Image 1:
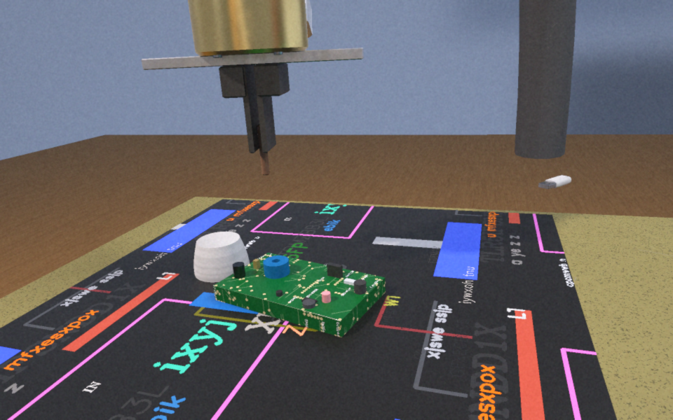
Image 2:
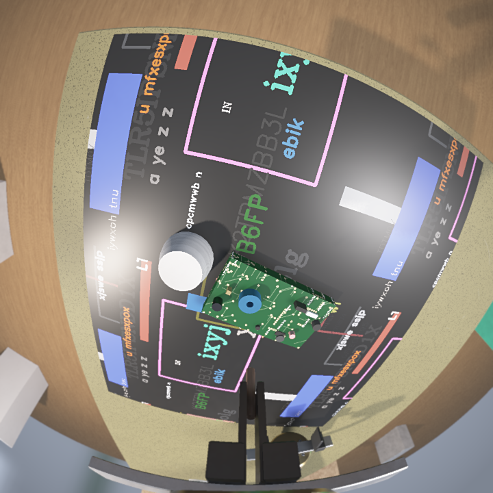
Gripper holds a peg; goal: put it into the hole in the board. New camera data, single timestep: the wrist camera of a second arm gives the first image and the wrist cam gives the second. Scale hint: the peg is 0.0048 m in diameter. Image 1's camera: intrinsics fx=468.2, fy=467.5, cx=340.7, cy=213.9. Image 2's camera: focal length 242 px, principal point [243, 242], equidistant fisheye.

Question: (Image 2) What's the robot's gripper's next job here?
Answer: It's lined up and straight, so guide it straight in.

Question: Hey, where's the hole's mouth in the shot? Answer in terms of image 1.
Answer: [275, 260]

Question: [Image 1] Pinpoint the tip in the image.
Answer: [266, 174]

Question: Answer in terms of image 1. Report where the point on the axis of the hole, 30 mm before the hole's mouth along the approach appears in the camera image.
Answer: [271, 218]

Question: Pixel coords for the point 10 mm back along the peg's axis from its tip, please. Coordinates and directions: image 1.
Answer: [264, 158]

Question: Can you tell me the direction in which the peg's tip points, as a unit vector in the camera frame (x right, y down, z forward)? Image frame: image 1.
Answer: [0.05, 0.94, 0.33]

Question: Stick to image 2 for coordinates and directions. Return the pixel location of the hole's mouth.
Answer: [249, 304]

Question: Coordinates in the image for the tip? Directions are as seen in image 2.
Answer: [250, 368]

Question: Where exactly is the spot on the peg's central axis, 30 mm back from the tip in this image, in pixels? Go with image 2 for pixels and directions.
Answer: [250, 416]

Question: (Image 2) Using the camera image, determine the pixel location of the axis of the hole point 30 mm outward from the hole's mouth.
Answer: [250, 332]

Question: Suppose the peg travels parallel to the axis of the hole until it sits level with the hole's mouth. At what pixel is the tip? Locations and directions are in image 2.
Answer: [249, 304]

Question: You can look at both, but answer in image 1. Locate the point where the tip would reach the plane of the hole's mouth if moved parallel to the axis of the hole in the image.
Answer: [275, 260]
